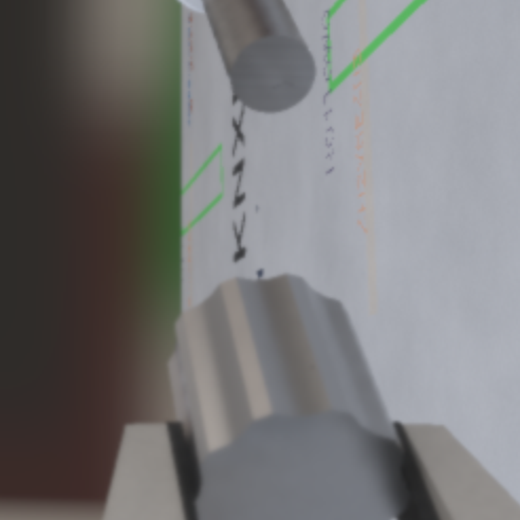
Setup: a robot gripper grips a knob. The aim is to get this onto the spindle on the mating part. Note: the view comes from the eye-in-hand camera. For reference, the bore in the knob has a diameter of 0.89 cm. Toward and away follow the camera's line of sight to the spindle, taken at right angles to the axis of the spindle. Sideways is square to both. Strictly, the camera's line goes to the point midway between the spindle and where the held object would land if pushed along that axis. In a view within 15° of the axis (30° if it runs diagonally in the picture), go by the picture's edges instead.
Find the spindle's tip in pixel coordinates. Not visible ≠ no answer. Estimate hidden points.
(273, 74)

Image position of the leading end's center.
(260, 348)

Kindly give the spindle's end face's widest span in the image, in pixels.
87

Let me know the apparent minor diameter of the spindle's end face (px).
75

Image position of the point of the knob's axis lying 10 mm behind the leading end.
(282, 427)

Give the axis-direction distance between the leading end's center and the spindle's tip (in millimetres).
27.8

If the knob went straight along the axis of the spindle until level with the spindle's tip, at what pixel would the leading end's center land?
(216, 187)

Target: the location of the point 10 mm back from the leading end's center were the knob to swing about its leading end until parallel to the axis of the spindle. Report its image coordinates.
(282, 427)

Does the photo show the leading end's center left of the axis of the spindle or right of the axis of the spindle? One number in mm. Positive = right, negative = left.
-9.2

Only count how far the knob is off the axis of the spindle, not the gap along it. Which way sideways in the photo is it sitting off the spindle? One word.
left

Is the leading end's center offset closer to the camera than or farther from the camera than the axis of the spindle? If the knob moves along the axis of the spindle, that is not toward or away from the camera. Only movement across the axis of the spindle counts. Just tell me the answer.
Farther
